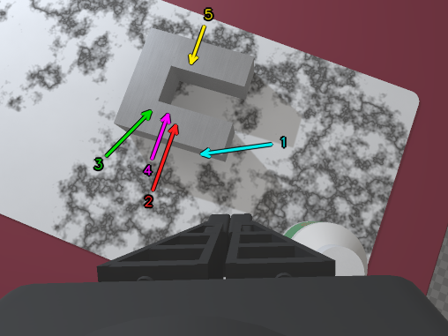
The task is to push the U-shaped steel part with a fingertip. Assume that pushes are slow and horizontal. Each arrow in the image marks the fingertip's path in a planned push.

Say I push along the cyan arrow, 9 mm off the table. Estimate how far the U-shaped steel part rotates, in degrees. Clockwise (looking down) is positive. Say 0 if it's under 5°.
25
